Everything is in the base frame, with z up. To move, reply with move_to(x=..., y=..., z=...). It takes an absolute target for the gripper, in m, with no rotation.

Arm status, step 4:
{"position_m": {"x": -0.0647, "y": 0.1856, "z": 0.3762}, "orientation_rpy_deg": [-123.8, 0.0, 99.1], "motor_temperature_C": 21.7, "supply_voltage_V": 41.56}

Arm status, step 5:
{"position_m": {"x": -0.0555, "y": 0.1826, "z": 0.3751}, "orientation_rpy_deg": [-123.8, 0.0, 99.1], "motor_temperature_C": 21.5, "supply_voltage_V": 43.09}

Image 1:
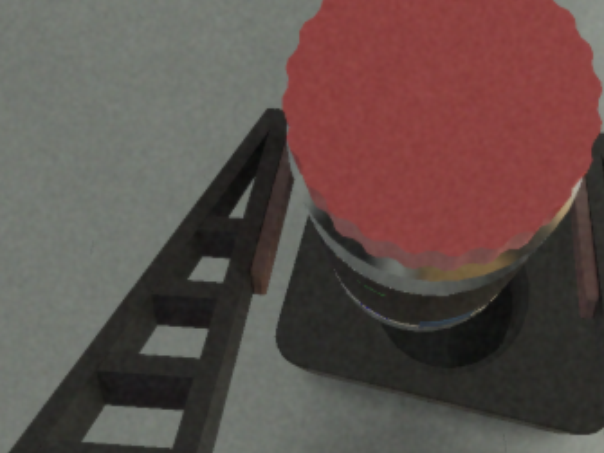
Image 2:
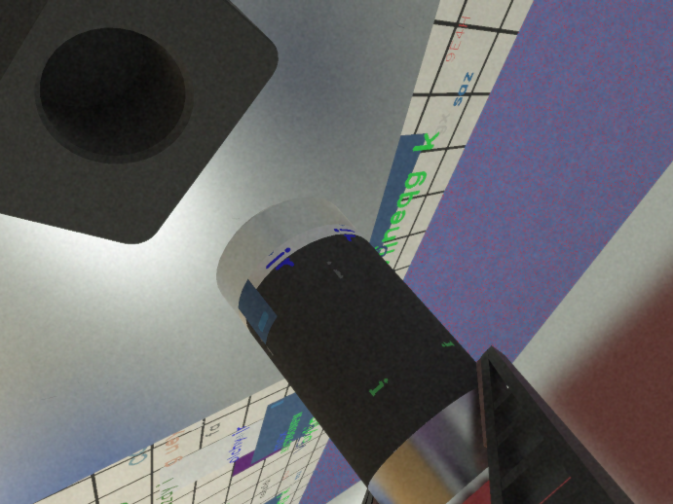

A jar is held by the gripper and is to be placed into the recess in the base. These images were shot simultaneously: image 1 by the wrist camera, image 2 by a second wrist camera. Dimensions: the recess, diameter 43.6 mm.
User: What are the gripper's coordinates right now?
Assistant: {"x": -0.0555, "y": 0.1826, "z": 0.3751}
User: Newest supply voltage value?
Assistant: 43.09 V
